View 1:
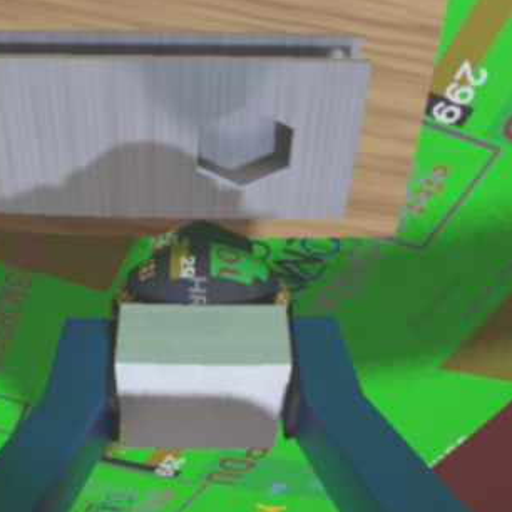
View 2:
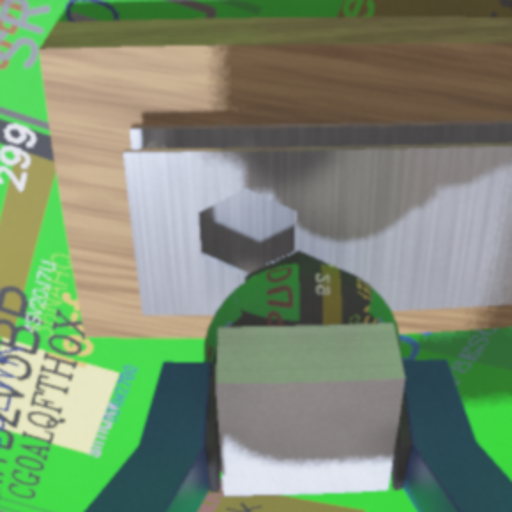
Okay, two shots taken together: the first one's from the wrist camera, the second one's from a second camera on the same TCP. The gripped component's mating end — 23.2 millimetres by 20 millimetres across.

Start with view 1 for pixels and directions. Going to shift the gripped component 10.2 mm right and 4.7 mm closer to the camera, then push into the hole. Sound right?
Yes. It's already straight, so go ahead.
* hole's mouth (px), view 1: (244, 150)
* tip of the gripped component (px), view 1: (201, 257)
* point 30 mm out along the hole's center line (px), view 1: (252, 245)
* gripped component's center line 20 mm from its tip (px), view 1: (201, 335)
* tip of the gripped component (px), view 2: (297, 295)
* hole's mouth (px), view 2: (247, 234)
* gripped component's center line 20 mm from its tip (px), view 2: (303, 369)
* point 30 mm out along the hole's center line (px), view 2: (246, 324)
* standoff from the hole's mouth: 28.1 mm
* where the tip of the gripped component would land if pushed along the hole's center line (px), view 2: (291, 214)
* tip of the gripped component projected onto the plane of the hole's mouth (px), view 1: (200, 168)

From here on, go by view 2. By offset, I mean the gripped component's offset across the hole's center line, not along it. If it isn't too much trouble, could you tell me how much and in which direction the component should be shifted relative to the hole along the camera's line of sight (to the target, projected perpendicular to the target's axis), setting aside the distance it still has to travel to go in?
5.2 mm away from the camera

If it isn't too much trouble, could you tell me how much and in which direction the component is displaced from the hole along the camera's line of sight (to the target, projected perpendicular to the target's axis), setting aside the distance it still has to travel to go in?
5.2 mm toward the camera
